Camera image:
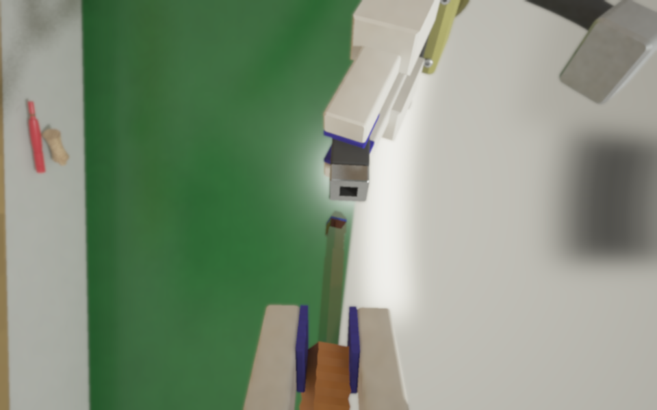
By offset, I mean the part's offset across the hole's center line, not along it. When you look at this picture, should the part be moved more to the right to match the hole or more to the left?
right
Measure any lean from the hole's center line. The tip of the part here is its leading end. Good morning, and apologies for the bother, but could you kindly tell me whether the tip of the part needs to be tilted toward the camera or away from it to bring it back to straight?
Toward
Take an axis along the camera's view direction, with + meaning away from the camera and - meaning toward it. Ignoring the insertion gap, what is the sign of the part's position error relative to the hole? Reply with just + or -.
+
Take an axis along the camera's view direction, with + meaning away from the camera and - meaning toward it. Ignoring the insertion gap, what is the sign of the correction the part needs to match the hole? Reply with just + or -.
-
